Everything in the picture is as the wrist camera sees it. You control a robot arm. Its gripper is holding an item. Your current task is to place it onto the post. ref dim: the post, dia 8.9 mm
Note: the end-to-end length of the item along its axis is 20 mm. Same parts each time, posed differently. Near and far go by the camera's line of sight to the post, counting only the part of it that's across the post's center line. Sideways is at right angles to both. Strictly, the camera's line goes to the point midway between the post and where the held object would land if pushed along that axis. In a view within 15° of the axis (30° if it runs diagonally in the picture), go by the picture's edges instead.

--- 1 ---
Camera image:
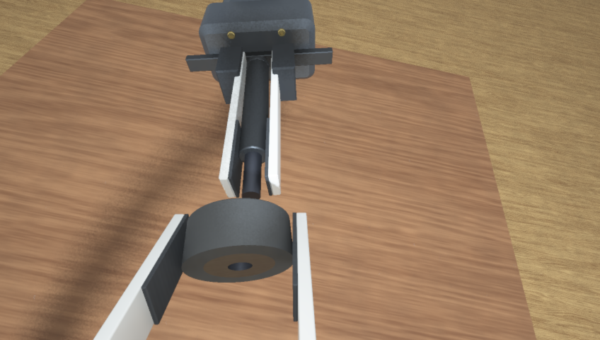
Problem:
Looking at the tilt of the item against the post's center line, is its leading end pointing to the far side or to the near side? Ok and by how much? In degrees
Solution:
1 deg to the far side

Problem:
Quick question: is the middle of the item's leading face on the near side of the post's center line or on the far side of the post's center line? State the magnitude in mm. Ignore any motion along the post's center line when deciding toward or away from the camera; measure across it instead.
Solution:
2 mm to the far side

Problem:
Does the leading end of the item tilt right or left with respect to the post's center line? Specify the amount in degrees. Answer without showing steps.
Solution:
4 deg left

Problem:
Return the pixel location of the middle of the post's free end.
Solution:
(251, 196)

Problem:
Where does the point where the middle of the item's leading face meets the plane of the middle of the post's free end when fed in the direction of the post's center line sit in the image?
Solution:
(242, 198)

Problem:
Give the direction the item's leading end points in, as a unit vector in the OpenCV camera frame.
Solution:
[-0.13, -0.80, 0.59]

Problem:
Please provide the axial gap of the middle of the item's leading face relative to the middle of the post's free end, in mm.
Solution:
13

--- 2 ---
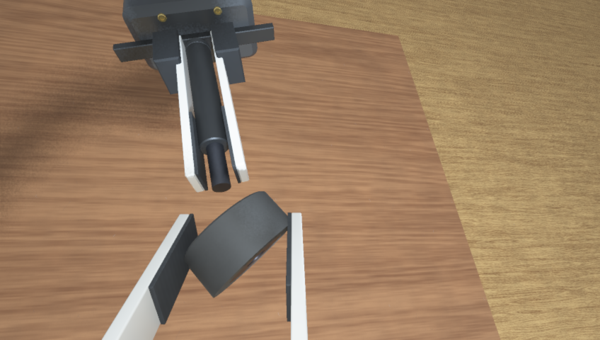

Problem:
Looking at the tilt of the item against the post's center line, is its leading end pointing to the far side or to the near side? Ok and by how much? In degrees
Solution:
8 deg to the near side

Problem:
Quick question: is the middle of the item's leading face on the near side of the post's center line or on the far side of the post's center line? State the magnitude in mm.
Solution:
0 mm

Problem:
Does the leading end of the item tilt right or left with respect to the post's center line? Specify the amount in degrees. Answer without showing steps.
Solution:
29 deg left

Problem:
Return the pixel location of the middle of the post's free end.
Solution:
(221, 187)

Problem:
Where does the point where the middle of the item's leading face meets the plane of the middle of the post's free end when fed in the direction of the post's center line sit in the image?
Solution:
(221, 188)

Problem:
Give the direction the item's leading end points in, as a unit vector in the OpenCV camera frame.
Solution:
[-0.69, -0.70, 0.18]

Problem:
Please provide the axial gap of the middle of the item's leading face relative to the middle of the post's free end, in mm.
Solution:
19

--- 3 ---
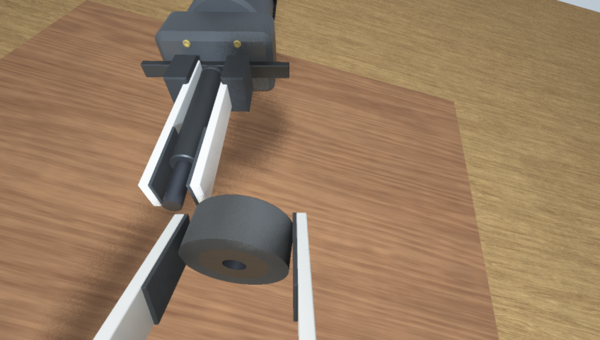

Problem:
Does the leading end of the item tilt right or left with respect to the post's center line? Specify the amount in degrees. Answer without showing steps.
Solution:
7 deg right

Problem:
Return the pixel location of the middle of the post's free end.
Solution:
(171, 206)

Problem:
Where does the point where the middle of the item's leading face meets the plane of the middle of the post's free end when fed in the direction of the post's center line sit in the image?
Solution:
(246, 209)

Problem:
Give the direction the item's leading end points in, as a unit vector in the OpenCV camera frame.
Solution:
[0.09, -0.75, 0.66]

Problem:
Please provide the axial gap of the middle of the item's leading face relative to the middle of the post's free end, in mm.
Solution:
7

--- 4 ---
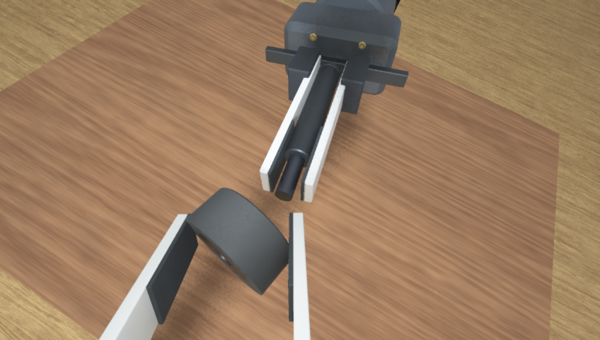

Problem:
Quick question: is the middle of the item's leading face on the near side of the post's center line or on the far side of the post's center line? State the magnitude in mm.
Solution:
1 mm to the near side

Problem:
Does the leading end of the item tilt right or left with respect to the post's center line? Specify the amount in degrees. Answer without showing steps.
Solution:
22 deg right

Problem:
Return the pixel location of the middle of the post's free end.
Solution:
(283, 196)

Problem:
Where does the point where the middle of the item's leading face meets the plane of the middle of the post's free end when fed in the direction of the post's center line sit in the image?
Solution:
(269, 190)

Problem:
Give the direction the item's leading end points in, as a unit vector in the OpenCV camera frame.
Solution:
[0.63, -0.63, 0.46]

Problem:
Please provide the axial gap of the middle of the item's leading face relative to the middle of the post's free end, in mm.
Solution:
18

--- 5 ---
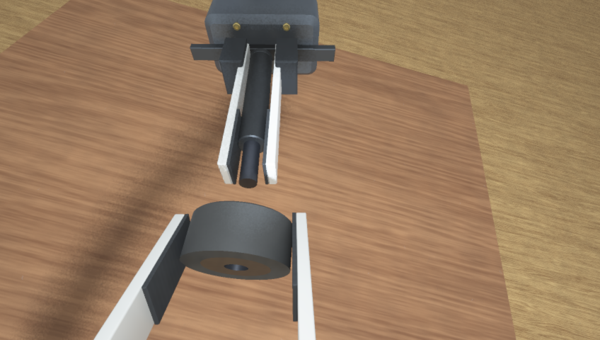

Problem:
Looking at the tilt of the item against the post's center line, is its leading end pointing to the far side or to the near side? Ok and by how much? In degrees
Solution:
3 deg to the near side

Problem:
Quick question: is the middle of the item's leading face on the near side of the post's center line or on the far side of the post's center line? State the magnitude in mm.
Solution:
2 mm to the far side

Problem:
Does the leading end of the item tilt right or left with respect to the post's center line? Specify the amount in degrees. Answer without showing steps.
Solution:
4 deg right

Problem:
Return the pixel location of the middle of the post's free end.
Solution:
(247, 183)

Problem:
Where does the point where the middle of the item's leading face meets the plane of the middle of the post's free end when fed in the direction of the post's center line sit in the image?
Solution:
(248, 186)

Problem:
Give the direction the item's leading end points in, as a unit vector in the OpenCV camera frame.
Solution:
[0.06, -0.83, 0.55]

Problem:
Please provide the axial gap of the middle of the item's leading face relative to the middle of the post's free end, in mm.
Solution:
20

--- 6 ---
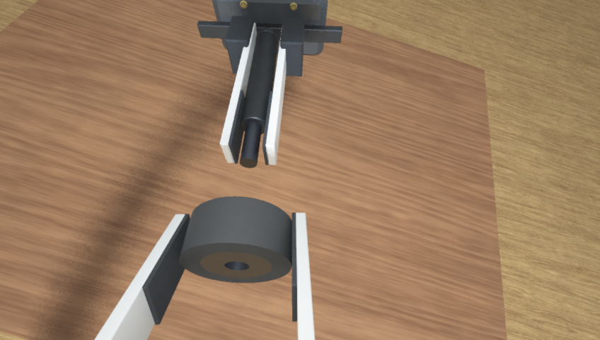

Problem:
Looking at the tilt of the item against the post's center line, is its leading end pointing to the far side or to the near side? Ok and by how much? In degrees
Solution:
8 deg to the far side

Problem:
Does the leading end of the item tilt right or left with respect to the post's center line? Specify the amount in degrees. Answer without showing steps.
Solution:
0 deg

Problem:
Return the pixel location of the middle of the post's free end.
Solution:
(248, 163)

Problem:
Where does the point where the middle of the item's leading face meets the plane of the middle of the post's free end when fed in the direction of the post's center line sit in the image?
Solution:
(251, 163)

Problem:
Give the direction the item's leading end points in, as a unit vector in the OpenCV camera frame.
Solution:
[0.00, -0.78, 0.63]

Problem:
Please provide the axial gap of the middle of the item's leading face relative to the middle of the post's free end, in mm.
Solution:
32

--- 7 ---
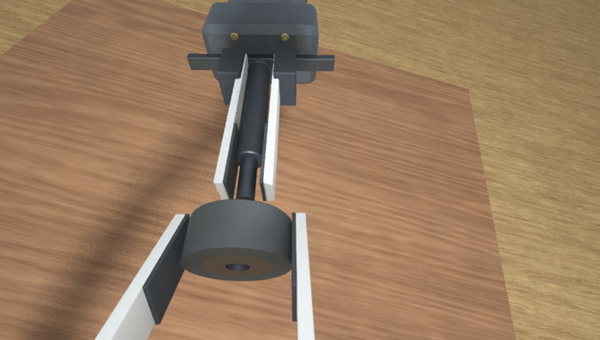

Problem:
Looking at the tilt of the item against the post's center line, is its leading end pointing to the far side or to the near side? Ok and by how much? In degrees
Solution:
0 deg

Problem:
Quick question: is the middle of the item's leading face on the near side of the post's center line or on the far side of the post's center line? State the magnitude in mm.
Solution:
0 mm

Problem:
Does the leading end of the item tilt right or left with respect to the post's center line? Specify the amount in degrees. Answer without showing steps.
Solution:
0 deg

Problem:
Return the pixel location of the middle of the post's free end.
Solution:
(244, 201)

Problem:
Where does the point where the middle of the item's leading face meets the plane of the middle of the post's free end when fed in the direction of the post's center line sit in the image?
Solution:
(244, 201)

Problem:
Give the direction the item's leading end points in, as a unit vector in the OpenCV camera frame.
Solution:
[-0.02, -0.81, 0.59]

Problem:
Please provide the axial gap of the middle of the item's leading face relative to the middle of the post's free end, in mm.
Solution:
11

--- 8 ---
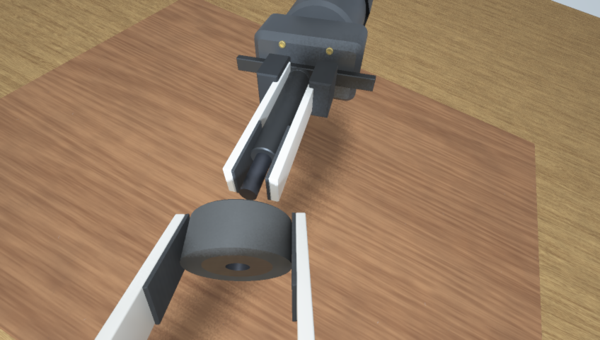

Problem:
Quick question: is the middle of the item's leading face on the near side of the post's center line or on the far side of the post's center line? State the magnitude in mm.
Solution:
2 mm to the far side

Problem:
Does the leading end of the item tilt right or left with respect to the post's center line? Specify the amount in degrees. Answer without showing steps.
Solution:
15 deg left

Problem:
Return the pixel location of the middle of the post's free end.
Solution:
(247, 194)

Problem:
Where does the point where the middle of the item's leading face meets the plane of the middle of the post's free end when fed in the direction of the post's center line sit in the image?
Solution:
(252, 198)

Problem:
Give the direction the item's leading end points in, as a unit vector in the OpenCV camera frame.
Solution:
[-0.02, -0.81, 0.59]

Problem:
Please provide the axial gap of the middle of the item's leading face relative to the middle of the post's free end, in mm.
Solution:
14
